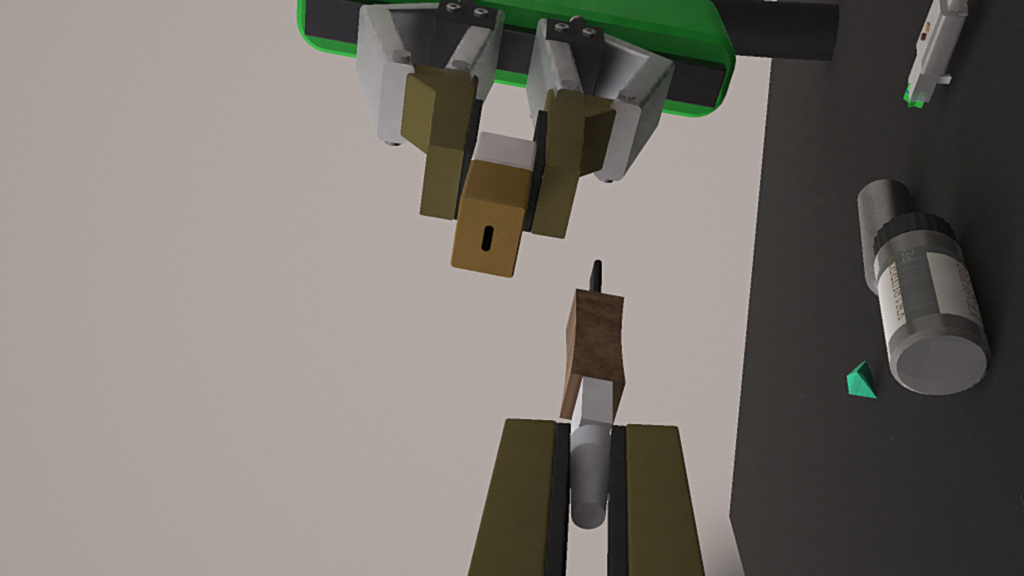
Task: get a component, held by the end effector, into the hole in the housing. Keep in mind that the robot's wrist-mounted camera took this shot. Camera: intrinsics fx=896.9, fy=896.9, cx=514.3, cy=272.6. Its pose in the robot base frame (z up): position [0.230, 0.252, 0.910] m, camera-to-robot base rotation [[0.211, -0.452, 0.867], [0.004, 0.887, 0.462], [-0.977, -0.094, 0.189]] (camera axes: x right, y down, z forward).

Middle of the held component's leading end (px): (595, 271)
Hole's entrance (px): (487, 238)
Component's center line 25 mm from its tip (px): (593, 347)
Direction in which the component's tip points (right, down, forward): [0.09, -0.56, 0.82]
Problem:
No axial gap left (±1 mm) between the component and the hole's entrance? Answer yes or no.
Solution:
Yes
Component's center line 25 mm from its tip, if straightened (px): (593, 347)
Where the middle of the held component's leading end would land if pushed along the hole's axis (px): (595, 270)
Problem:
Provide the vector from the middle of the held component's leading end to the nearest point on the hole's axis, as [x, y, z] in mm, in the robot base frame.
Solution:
[-3.4, -6.8, 22.0]
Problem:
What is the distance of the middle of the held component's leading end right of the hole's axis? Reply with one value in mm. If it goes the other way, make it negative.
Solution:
22.8
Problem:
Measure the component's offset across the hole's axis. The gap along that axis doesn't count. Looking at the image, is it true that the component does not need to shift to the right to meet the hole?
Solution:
Yes
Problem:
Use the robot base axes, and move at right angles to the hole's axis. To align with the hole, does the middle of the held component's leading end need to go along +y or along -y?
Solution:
-y
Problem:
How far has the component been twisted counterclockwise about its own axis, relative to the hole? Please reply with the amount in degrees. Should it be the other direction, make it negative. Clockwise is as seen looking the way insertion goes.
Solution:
0.8
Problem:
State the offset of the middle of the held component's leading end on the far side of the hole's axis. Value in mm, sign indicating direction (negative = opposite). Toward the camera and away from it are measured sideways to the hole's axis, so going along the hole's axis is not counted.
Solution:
4.6
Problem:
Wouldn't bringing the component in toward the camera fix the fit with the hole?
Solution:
Yes
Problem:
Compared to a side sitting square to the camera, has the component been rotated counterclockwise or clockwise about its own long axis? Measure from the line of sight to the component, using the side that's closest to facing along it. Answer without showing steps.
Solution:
Clockwise
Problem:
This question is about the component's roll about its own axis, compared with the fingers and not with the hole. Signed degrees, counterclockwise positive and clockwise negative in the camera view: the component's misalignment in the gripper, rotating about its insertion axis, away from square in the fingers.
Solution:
-10.2°
